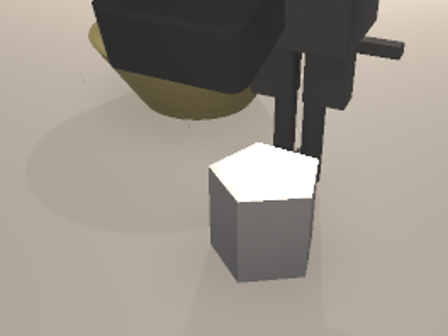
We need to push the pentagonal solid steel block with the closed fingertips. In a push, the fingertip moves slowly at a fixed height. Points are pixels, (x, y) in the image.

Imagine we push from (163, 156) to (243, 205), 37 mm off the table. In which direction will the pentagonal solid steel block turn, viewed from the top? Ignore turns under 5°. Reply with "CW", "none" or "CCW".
CCW
